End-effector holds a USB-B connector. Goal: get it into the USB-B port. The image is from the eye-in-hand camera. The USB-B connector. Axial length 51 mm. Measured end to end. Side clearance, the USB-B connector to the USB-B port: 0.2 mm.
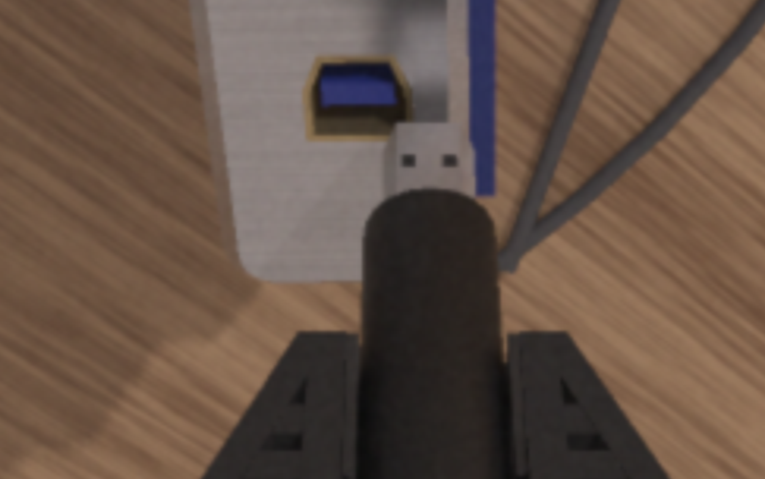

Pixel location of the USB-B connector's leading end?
(427, 154)
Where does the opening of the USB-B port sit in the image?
(357, 99)
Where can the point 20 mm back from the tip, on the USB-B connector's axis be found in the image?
(430, 304)
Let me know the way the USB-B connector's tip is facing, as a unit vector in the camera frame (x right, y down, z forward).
[0.00, -0.70, 0.72]
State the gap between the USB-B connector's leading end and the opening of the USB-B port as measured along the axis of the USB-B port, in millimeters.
2.7
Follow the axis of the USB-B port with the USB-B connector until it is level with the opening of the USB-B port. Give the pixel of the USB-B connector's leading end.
(428, 137)
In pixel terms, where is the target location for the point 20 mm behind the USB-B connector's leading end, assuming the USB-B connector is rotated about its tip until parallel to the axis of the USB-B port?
(425, 302)
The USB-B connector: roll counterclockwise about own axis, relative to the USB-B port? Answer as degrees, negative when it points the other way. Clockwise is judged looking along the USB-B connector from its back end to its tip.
-2
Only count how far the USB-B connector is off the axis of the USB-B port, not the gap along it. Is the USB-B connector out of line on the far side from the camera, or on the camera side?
On the far side from the camera, 3.7 mm.
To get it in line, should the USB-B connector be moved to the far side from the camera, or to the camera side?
To the camera side, 3.7 mm.
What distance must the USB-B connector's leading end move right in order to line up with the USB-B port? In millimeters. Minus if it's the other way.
-6.4
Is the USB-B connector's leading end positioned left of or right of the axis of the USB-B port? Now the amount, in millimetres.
6.4 mm right
